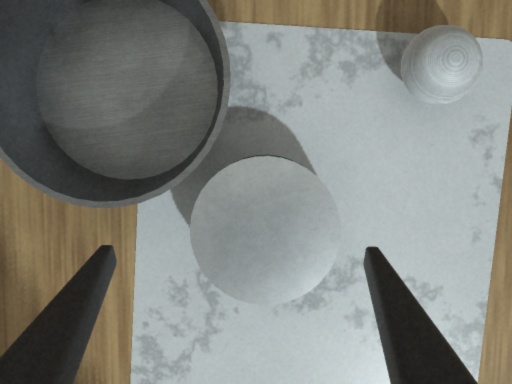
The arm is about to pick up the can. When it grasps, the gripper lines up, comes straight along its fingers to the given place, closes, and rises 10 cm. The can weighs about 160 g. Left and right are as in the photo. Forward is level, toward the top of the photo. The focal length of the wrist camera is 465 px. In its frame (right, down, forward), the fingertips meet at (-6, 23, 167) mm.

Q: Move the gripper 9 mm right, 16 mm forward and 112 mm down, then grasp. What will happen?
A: It's held firmly, and lifts cleanly.

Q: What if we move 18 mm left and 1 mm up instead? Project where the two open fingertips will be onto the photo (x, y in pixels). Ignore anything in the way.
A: (64, 254) and (314, 256)

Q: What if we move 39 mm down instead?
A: (143, 233) and (346, 234)

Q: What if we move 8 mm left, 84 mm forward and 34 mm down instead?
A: (115, 35) and (332, 34)

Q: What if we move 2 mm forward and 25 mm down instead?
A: (134, 235) and (352, 236)
